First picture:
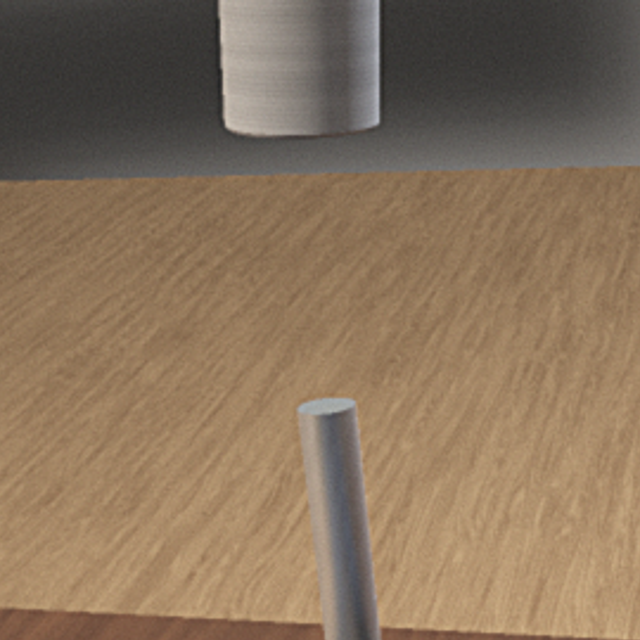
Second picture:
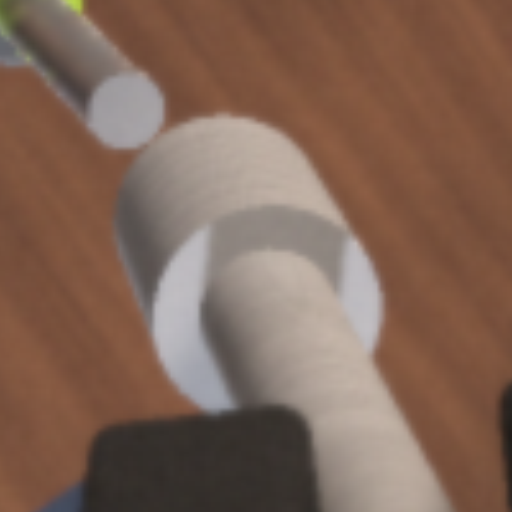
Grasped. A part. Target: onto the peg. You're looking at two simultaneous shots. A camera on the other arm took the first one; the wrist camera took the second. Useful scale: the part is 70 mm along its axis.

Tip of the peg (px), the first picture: (326,405)
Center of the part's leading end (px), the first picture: (302,126)
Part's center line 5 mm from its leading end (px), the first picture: (300,62)
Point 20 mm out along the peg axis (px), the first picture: (299,171)
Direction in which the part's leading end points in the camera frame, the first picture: [0.02, 0.89, 0.45]
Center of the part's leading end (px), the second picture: (218,216)
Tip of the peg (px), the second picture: (126,111)
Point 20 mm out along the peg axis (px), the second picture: (199,185)
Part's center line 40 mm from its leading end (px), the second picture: (335,451)
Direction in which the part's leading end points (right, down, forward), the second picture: [-0.20, -0.33, 0.92]
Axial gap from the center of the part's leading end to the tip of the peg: 23.5 mm
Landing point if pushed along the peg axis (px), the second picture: (131,127)
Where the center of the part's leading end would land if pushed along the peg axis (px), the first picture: (333,402)
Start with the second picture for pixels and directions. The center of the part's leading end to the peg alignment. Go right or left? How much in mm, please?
Left, 0.3 mm
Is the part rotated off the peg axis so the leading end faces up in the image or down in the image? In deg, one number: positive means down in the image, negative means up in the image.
-1.7
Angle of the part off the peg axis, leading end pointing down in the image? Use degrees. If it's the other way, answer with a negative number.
-1.7
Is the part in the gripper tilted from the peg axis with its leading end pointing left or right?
Right
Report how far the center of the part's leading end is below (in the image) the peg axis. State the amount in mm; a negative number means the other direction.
1.1
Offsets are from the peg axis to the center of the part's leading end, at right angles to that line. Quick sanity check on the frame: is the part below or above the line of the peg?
Below
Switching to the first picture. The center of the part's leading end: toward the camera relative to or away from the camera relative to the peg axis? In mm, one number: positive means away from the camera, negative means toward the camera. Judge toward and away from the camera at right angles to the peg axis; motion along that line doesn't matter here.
0.9
